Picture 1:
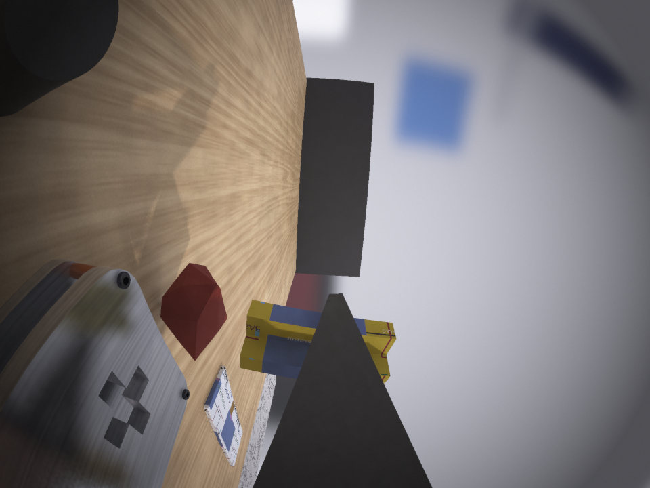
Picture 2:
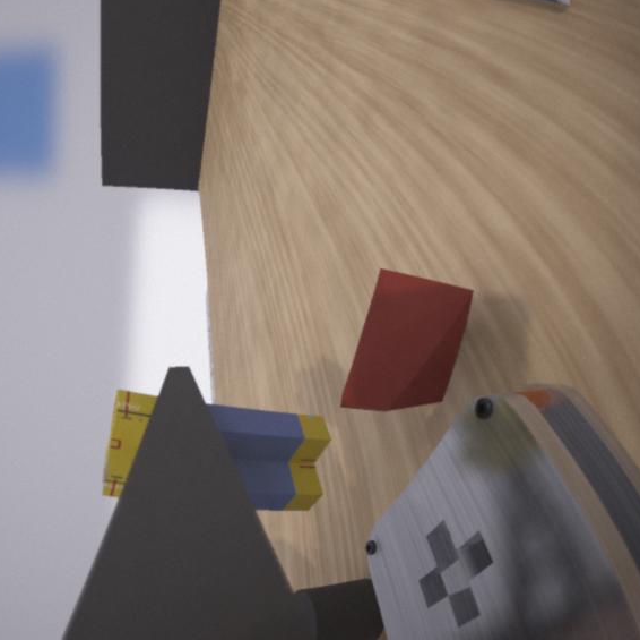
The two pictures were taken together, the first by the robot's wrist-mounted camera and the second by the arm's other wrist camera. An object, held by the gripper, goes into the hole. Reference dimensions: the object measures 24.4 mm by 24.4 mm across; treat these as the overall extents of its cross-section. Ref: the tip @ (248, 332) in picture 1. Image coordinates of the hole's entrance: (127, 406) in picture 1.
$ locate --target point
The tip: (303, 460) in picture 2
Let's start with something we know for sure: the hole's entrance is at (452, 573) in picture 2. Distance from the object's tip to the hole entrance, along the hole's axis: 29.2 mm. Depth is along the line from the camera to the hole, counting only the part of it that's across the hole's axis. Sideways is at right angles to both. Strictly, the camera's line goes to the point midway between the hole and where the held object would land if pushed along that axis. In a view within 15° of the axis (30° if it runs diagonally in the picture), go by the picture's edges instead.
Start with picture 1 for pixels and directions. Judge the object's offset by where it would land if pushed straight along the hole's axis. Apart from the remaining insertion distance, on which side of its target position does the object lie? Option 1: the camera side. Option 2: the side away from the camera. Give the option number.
2

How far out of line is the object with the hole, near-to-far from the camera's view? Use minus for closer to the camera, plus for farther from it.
+18 mm

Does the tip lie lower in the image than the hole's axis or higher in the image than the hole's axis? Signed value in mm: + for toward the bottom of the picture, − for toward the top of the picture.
-32

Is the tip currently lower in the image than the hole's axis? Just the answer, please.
no

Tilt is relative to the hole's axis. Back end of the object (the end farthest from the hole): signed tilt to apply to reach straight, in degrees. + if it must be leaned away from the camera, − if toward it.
-7.7°

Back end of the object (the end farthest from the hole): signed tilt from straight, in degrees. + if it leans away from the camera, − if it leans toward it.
7.7°

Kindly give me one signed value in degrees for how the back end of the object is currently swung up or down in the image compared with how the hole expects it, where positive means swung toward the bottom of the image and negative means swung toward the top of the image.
+4.3°

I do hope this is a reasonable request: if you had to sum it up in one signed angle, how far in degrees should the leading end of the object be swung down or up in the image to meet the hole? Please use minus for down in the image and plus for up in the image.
-4.3°
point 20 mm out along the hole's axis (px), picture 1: (187, 427)
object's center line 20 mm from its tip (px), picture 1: (307, 343)
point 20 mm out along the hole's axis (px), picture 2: (379, 595)
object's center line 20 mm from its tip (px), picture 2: (226, 455)
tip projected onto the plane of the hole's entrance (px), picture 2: (401, 451)
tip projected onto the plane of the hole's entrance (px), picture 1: (173, 320)
